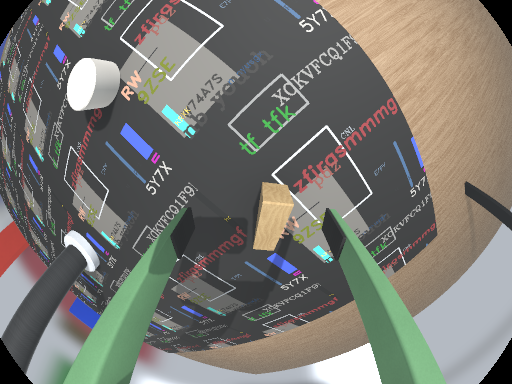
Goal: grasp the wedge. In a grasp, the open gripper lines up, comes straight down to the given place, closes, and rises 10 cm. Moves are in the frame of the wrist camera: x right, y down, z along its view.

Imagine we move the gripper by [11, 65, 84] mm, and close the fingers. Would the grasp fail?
Yes.

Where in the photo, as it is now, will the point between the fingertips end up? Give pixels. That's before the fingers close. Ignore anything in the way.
[266, 263]
